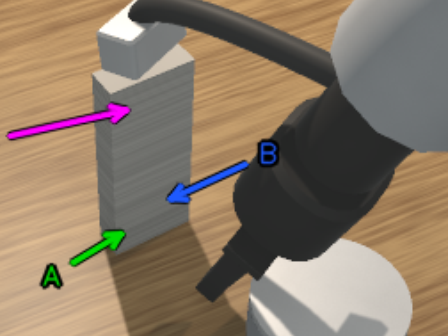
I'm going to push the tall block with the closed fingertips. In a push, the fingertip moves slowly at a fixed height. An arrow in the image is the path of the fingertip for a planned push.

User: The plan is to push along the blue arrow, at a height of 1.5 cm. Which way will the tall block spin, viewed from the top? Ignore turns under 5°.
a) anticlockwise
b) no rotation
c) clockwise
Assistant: b

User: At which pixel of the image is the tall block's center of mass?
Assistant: (144, 152)
